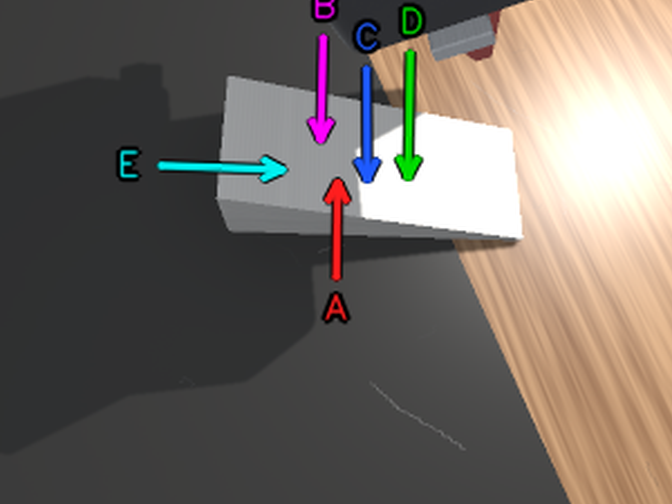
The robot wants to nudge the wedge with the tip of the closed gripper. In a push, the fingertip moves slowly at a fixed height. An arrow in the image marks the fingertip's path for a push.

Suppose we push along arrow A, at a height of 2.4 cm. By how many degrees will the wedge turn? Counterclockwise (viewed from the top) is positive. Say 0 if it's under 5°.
0
